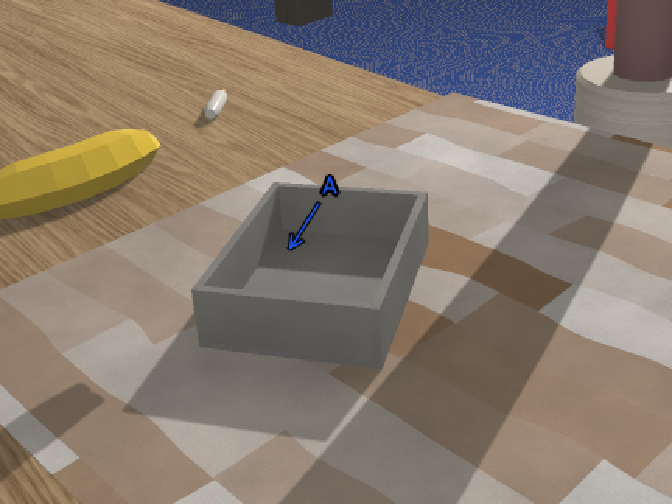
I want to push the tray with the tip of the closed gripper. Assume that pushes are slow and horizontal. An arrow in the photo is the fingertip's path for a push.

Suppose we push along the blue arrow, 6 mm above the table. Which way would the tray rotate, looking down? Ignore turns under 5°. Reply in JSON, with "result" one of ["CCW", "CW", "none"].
{"result": "CCW"}
